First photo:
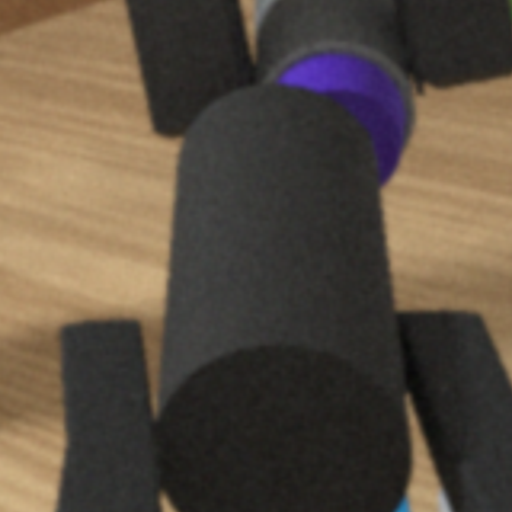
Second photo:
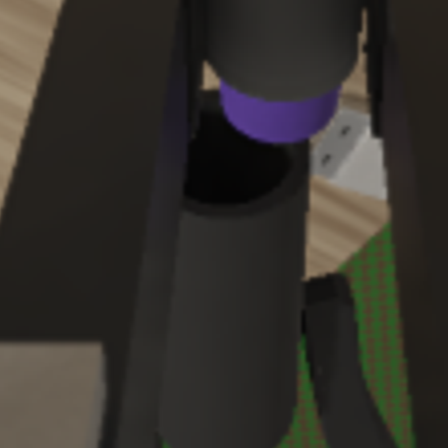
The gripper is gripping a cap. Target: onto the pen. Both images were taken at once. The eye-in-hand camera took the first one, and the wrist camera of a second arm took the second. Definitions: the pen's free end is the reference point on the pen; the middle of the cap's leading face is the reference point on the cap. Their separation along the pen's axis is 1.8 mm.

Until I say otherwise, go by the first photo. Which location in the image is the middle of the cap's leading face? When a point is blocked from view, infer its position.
(276, 173)
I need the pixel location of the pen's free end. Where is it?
(339, 168)
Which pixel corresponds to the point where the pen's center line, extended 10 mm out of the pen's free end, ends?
(343, 214)
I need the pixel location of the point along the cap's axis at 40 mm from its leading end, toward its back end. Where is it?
(280, 388)
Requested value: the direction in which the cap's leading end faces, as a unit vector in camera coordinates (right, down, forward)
[0.17, -0.35, 0.92]
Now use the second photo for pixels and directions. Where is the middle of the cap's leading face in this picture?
(224, 149)
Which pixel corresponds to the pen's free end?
(278, 129)
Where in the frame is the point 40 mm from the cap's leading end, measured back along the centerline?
(224, 356)
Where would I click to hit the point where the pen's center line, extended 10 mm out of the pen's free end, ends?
(276, 188)
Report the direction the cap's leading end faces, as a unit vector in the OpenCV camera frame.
[0.03, -0.79, -0.61]
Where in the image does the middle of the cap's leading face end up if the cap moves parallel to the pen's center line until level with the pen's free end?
(224, 138)
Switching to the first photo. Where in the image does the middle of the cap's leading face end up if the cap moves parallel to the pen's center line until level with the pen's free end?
(276, 165)
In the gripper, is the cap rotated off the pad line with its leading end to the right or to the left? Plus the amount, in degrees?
Right, 7 deg
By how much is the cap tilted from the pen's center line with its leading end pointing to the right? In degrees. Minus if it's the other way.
0
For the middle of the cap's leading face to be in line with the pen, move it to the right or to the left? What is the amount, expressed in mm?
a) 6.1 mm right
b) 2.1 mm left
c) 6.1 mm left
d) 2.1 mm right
a
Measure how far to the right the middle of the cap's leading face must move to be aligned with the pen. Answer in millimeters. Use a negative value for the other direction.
6.1
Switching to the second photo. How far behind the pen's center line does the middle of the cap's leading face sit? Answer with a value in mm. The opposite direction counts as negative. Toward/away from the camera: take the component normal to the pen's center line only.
-1.5
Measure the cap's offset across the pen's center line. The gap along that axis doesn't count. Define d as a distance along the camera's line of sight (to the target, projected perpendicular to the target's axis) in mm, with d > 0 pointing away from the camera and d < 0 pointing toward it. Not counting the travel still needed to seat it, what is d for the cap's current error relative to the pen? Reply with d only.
-1.5
